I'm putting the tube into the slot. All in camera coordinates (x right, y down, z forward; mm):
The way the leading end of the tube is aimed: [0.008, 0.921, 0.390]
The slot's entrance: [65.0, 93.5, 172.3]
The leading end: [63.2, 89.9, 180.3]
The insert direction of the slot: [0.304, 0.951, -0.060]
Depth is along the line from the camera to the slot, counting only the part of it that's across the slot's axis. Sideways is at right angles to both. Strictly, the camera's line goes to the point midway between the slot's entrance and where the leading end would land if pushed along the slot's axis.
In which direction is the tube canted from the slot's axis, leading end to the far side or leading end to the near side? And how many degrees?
Far side, 24 degrees

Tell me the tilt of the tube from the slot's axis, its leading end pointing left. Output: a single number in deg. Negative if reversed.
20

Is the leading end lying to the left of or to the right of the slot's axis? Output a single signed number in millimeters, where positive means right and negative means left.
-2.0

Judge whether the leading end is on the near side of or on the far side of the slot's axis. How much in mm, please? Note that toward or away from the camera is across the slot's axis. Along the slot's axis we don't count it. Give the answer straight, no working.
Far side, 7.5 mm
